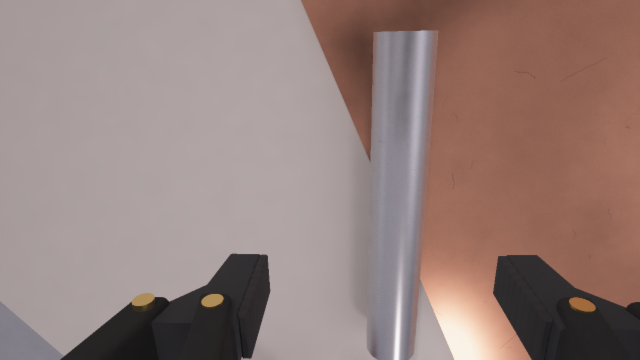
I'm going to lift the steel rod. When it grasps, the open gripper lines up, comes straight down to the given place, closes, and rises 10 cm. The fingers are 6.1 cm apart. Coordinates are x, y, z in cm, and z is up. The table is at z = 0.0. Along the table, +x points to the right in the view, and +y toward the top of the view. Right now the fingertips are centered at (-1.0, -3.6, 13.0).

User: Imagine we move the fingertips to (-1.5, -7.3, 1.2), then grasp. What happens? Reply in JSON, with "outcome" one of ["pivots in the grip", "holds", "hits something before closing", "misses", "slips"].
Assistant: {"outcome": "hits something before closing"}

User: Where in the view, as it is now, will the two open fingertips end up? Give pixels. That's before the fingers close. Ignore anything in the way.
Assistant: (296, 216) and (401, 215)

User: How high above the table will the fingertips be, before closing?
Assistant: 1.2 cm
